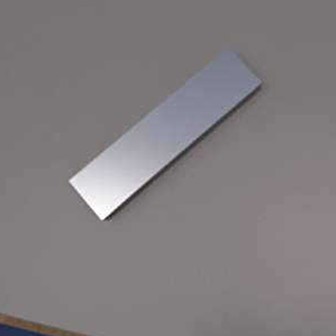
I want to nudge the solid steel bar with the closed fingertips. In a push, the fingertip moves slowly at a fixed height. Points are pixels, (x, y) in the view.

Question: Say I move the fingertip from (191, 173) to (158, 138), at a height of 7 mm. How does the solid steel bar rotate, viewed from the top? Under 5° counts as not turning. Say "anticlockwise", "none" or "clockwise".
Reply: clockwise
